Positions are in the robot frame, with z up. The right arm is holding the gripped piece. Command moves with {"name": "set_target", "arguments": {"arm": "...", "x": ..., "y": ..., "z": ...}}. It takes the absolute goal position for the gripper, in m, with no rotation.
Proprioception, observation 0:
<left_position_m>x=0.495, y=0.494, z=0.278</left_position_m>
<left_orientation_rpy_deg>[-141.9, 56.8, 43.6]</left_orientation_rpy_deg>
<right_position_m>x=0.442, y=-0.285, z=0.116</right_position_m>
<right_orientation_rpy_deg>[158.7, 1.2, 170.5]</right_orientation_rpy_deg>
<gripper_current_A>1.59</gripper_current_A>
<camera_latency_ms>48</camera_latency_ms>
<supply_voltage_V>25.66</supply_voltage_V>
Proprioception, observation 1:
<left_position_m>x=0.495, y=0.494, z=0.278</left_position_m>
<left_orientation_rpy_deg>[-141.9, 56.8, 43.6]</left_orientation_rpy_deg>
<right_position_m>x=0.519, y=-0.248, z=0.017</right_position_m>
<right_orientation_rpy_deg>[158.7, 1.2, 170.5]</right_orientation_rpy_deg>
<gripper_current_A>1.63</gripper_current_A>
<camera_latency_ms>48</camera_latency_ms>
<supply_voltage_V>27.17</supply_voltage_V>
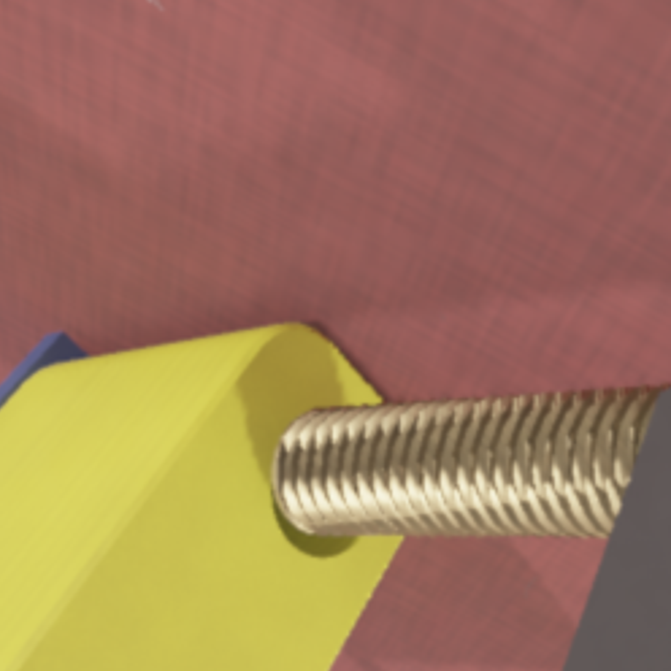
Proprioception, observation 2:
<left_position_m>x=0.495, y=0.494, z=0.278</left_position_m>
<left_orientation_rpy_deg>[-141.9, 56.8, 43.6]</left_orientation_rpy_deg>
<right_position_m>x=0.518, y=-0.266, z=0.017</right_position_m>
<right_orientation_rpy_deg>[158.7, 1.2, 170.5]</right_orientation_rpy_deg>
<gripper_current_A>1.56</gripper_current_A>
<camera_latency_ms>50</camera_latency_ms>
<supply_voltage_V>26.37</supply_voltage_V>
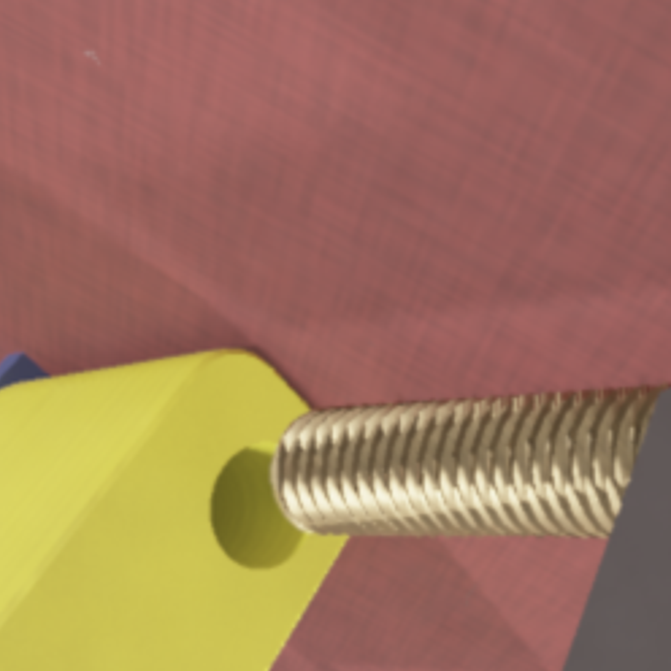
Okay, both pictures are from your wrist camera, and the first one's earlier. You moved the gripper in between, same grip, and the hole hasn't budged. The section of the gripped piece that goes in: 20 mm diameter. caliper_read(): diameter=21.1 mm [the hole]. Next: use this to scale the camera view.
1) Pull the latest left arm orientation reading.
[-141.9, 56.8, 43.6]
